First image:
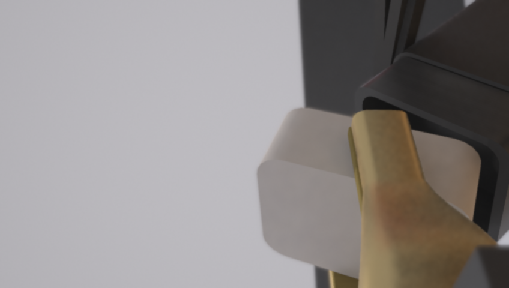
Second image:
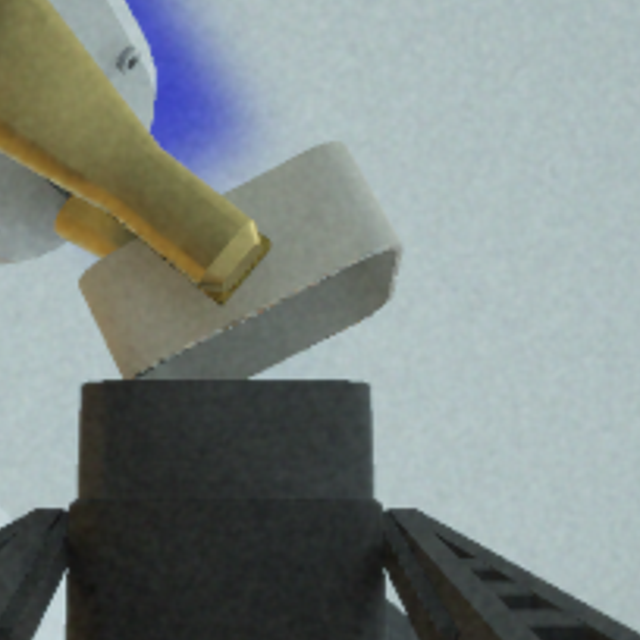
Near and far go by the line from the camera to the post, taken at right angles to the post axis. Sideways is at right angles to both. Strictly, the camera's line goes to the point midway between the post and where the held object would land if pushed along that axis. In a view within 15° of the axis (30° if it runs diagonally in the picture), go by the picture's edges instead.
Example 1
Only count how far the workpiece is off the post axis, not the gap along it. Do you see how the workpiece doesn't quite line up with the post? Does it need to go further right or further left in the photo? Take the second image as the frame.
It needs to go further left.

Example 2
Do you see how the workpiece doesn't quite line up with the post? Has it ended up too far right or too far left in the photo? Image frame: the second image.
It's ended up too far right.

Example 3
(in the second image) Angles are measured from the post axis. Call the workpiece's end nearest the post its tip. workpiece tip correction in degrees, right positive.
-26

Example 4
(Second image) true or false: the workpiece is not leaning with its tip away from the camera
true

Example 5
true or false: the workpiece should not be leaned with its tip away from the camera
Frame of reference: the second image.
false

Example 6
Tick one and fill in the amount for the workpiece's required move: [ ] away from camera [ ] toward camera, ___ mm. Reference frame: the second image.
Toward camera, 0.7 mm
